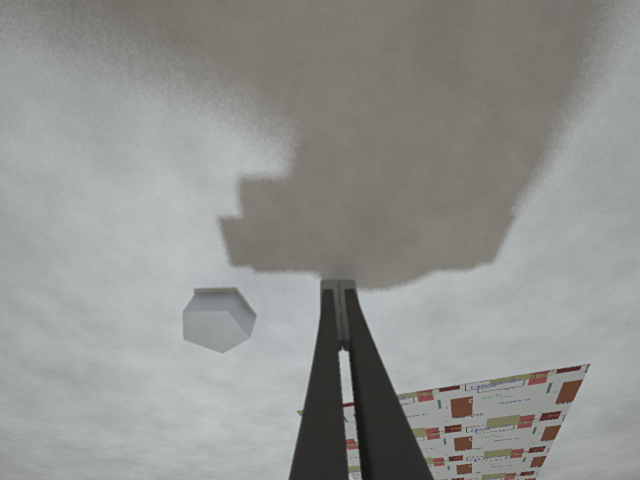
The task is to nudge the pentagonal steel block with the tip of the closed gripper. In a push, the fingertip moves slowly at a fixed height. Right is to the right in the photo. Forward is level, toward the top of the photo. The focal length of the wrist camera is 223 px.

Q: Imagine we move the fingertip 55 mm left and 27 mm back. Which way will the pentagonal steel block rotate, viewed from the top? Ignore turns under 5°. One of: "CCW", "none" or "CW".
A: CW

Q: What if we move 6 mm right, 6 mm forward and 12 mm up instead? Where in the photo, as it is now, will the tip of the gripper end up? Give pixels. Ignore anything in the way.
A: [353, 292]

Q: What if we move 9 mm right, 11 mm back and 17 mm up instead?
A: [359, 331]

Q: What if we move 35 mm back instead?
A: [334, 332]

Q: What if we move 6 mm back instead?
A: [337, 293]
